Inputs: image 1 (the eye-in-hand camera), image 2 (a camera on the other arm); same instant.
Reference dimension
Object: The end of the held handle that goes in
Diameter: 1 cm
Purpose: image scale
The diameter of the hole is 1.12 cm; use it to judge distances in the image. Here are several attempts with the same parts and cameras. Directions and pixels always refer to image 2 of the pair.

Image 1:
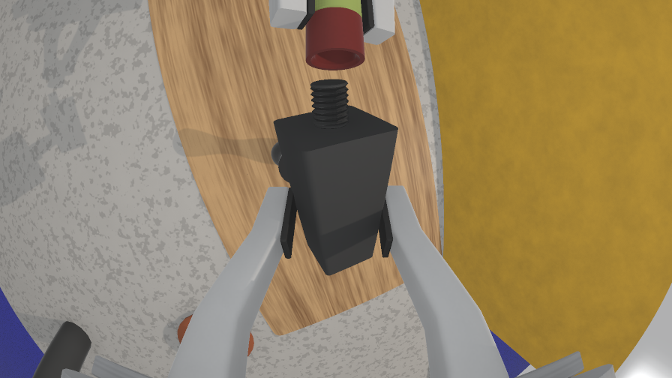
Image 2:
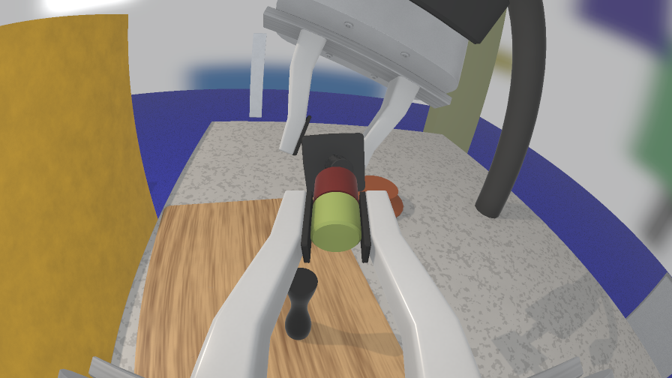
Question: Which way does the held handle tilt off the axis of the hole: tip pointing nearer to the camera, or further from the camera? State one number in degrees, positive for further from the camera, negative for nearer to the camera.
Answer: -26

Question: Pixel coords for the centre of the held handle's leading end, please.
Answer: (342, 170)

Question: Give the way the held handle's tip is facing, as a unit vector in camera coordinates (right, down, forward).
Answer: [0.23, 0.28, -0.93]

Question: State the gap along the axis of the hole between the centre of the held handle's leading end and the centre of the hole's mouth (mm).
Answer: 6.9 mm

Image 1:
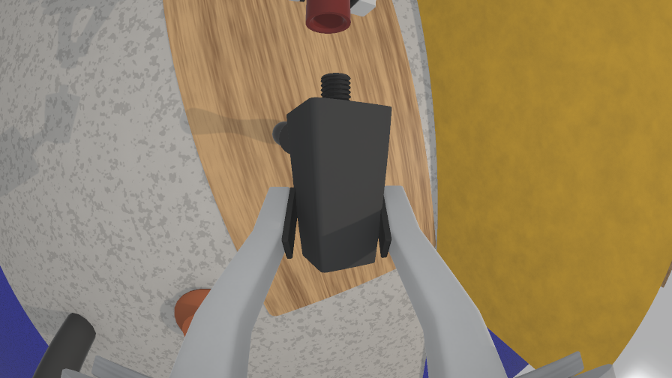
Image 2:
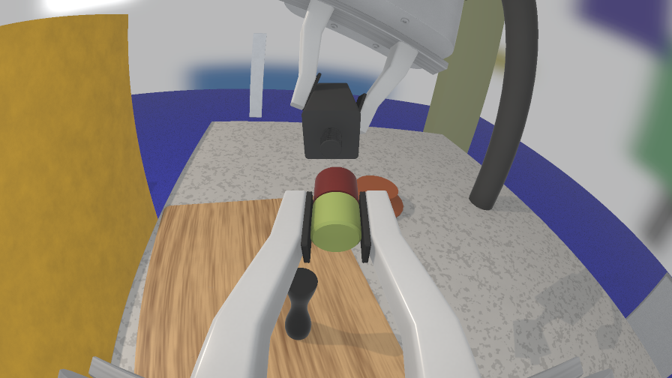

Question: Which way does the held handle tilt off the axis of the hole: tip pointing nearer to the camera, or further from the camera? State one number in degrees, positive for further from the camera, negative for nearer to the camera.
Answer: 0

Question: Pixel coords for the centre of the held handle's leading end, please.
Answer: (331, 149)

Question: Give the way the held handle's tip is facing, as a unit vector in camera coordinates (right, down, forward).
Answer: [0.00, 0.67, -0.74]

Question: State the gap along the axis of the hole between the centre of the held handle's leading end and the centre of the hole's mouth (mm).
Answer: 21.4 mm

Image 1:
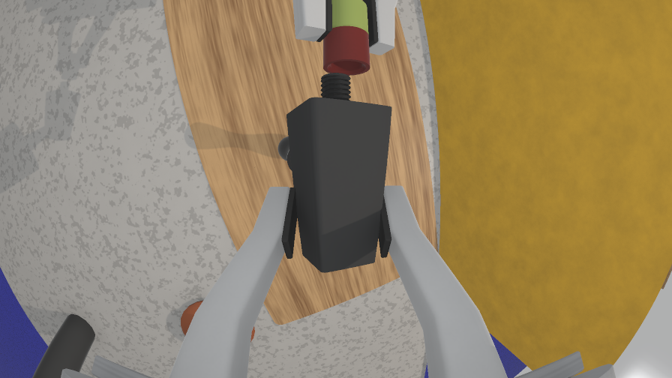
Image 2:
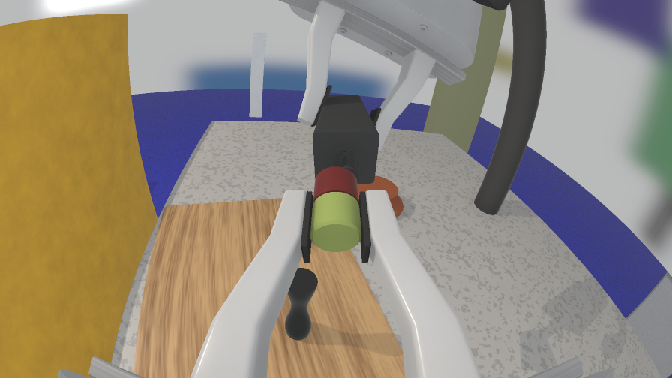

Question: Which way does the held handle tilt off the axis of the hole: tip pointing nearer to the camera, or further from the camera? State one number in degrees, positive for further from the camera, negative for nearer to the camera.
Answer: 0

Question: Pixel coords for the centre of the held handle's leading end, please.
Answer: (346, 177)

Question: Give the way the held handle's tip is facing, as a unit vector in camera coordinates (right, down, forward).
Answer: [0.00, 0.67, -0.74]

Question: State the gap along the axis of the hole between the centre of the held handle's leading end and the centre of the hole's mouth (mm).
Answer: 4.0 mm

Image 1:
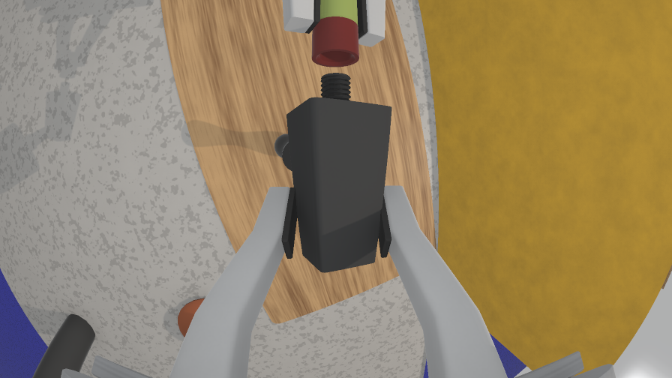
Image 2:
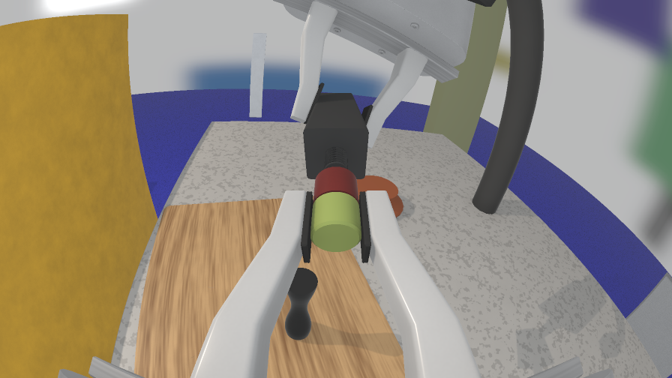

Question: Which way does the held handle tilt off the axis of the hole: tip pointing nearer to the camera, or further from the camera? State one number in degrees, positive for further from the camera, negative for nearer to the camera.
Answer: 0

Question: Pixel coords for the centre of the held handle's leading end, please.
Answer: (336, 172)

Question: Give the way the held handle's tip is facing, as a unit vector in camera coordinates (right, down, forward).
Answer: [0.00, 0.67, -0.74]

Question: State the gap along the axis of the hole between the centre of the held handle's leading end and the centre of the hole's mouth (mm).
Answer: 6.9 mm

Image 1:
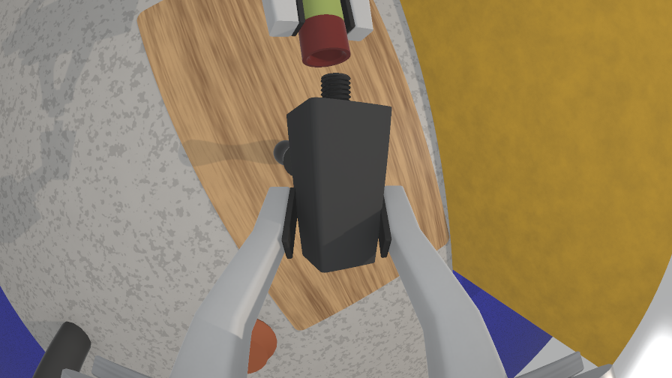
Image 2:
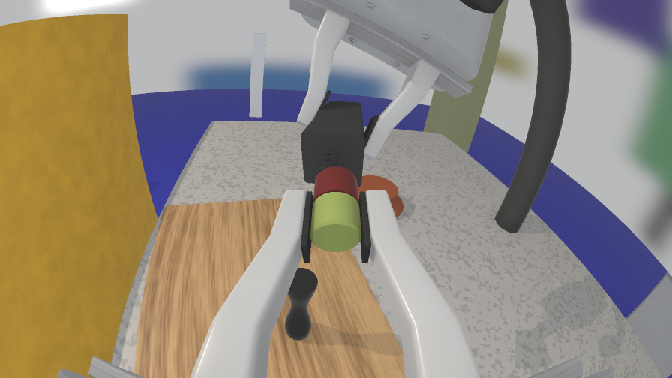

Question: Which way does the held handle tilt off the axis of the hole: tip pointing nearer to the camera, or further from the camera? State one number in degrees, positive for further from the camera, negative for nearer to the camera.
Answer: -3

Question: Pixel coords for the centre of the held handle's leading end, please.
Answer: (328, 176)

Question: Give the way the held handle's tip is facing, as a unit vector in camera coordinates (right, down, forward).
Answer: [-0.13, 0.63, -0.77]

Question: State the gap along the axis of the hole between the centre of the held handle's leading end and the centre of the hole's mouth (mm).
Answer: 6.3 mm

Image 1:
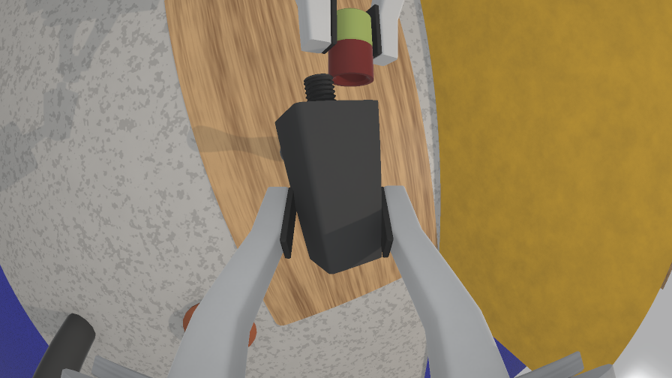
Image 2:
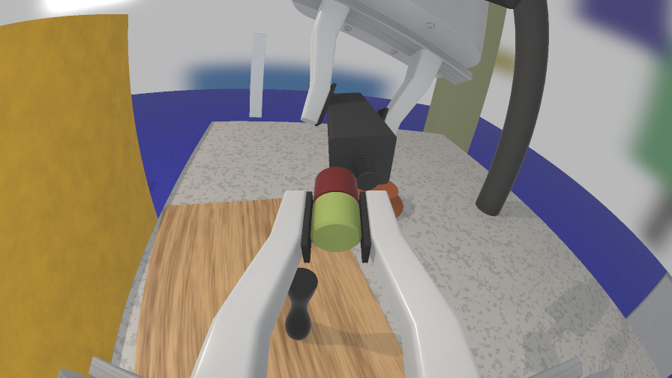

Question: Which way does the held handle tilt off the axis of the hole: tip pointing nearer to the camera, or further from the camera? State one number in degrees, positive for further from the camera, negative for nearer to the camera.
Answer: +3

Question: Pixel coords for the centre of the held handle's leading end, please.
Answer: (368, 182)

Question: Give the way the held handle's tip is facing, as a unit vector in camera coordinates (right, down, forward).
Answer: [0.13, 0.70, -0.70]

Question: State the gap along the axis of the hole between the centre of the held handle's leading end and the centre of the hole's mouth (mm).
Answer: 1.0 mm
